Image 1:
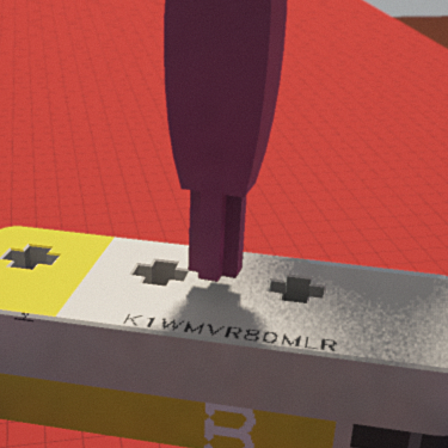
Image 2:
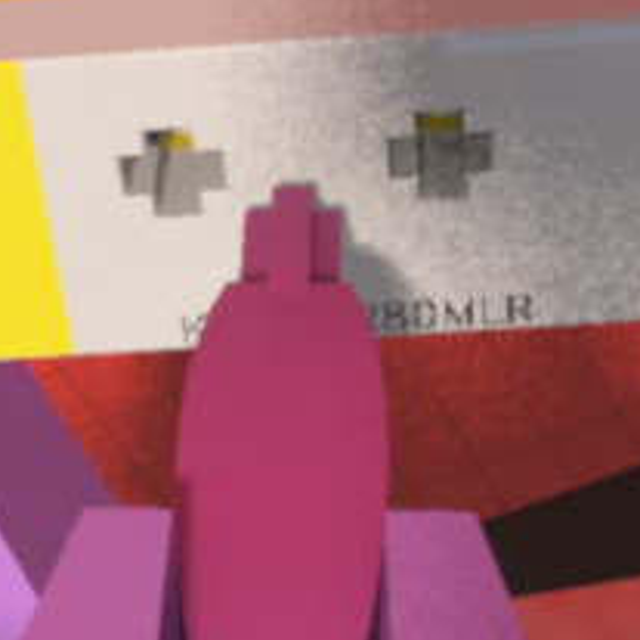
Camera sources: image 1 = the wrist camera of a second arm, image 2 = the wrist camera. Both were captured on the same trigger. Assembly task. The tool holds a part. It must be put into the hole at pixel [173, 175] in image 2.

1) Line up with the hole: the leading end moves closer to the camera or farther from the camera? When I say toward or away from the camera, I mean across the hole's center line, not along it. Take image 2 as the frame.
Closer
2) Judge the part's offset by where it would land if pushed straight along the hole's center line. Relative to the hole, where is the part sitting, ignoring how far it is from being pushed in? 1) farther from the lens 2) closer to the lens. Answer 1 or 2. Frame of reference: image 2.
1
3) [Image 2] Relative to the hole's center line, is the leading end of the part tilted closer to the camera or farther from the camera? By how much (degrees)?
2.1 degrees farther
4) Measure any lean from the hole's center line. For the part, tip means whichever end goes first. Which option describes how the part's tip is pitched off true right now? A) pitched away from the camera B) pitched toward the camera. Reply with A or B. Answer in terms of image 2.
A
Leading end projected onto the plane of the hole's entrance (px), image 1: [214, 289]
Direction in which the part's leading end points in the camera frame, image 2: [0.02, -0.60, 0.80]
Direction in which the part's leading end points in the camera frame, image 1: [-0.04, 0.89, 0.46]
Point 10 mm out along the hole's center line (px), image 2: [163, 263]
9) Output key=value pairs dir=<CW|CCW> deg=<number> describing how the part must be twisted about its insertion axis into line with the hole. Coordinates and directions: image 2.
dir=CCW deg=5.1
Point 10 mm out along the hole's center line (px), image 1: [160, 199]
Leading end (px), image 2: [292, 226]
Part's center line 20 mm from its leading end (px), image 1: [222, 107]
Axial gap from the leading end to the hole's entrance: 2.6 mm
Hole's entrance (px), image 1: [160, 271]
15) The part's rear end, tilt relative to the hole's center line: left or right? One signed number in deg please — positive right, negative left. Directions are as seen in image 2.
-0.2
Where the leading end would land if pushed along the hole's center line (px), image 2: [292, 204]
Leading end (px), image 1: [215, 270]
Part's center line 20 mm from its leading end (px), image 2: [285, 409]
